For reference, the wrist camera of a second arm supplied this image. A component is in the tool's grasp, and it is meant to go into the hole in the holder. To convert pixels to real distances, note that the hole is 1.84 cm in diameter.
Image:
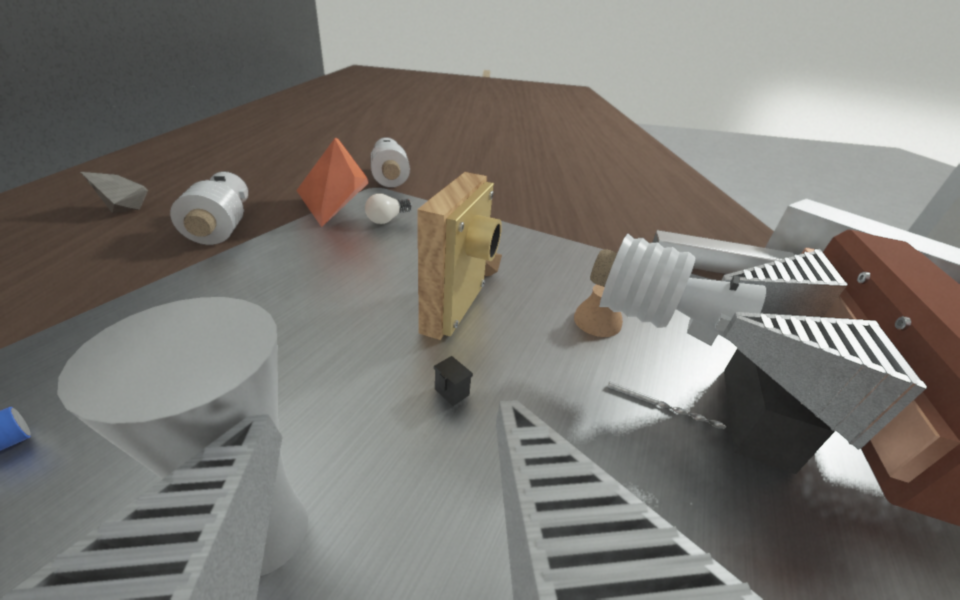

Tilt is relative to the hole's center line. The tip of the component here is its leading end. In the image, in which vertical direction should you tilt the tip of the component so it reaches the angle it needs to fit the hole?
Down
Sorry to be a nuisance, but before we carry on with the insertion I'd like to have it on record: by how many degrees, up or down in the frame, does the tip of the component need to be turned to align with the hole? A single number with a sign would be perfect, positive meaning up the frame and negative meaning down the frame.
-5.4°
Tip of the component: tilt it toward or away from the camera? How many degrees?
Toward, 8.5°
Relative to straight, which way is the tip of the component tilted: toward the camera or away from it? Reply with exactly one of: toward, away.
away
